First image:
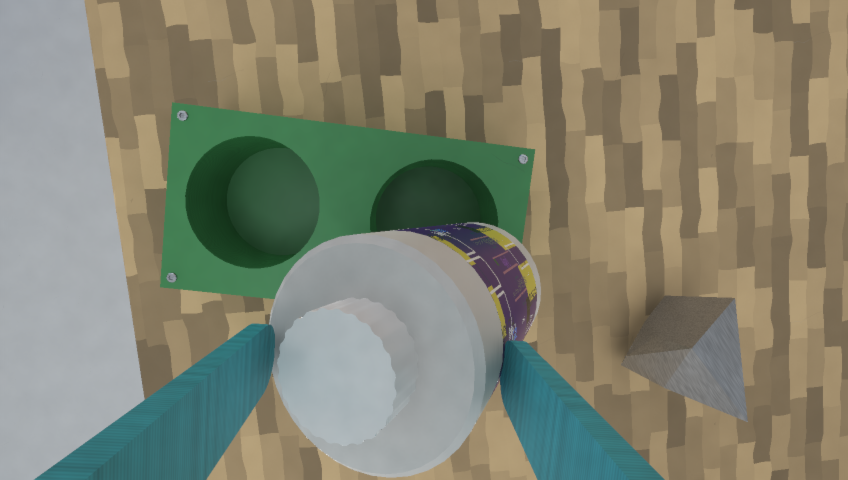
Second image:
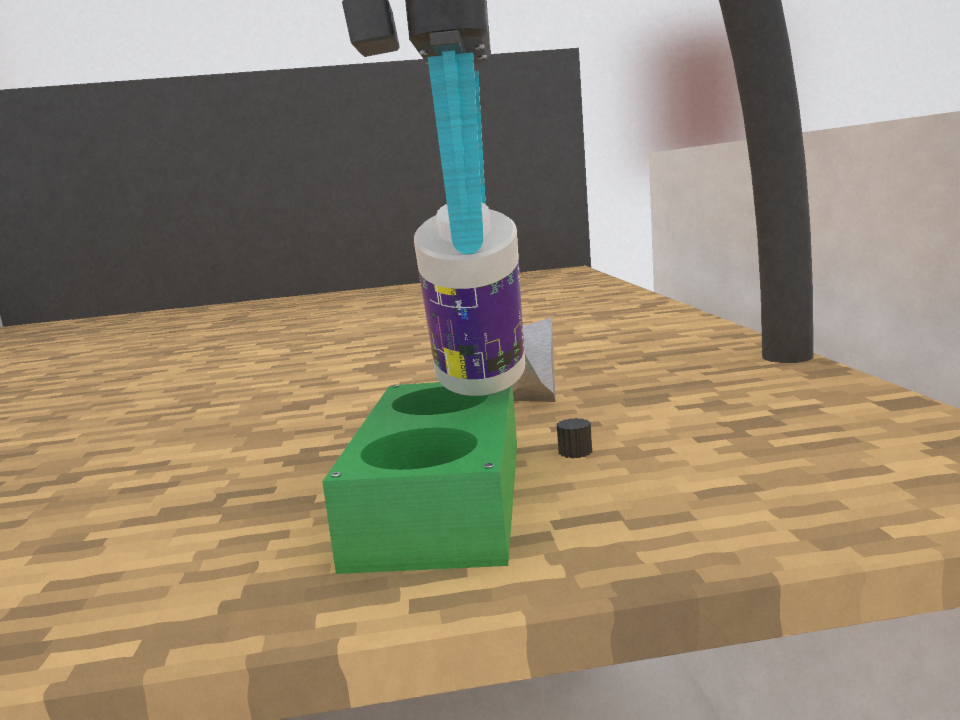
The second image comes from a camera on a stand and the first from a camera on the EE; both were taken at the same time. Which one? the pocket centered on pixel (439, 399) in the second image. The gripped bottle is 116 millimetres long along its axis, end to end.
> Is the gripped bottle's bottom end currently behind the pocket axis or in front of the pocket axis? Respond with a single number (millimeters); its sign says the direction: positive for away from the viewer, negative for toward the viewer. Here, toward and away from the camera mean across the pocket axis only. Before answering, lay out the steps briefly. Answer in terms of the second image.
Leading end at (480, 368), pocket at (439, 399)
Gap along the axis ≈ 13.9 mm
Pushed straight in, it lands at (482, 388)
Its miss has a component of 7.3 px away from the viewer
Scale that way ≈ 0.42 px/mm
Offset = 7.3 / 0.42 = 17.4 mm
Answer: 17.4
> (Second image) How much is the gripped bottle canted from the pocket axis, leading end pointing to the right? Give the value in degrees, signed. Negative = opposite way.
2
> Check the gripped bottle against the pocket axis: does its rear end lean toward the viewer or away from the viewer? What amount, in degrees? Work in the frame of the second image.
toward, 25°
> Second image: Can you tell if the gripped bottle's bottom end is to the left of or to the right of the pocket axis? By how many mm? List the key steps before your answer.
Leading end at (480, 368), pocket at (439, 399)
Gap along the axis ≈ 13.9 mm
Pushed straight in, it lands at (482, 388)
Its miss has a component of 43.2 px to the right
Scale that way ≈ 1.51 px/mm
Offset = 43.2 / 1.51 = 28.6 mm
Answer: right, 28.6 mm
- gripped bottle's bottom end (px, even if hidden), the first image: (474, 287)
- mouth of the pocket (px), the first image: (434, 224)
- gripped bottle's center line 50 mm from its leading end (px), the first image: (437, 310)
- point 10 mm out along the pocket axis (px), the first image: (436, 225)
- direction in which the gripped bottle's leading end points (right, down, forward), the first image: [0.37, -0.07, 0.93]
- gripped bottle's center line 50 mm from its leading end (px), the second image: (473, 306)
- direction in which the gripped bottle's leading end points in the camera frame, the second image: [0.08, 0.78, 0.61]
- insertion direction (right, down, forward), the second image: [0.09, 0.97, 0.23]
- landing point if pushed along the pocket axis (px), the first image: (469, 281)
